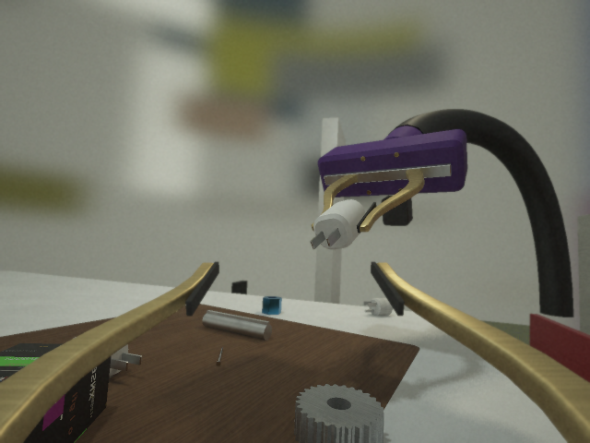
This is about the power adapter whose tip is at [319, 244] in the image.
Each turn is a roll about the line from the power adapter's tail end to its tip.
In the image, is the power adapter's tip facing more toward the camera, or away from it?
Toward
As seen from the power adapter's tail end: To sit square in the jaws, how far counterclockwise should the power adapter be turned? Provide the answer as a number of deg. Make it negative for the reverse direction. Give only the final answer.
+11.1
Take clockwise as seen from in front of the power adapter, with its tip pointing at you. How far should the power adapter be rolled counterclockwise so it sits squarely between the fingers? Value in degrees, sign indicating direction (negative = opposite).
-11.1
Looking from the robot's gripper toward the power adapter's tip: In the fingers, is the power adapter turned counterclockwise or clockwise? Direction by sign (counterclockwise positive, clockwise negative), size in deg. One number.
-11.1
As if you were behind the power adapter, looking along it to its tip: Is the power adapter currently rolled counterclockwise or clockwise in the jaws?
Clockwise
